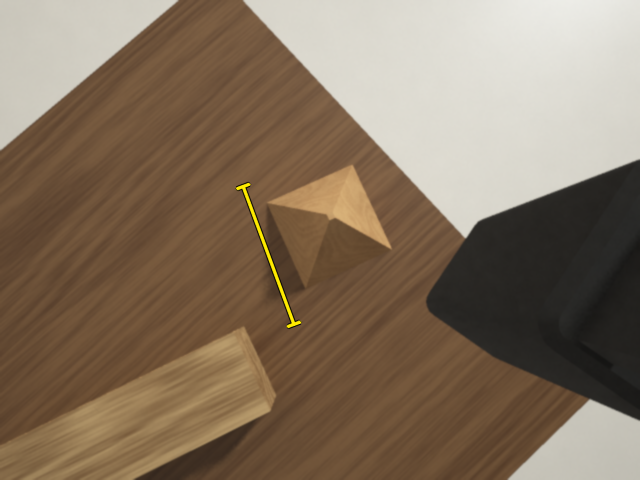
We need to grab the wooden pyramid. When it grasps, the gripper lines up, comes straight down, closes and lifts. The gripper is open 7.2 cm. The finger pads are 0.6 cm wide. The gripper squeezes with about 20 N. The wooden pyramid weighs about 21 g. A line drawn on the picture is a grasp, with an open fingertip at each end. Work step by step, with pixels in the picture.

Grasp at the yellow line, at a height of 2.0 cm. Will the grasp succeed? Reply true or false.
Open fingertips: (243, 186) and (293, 324)
Way in: clear.
Between the pads: nothing. They close 1.7 cm to the side of it.
Answer: false
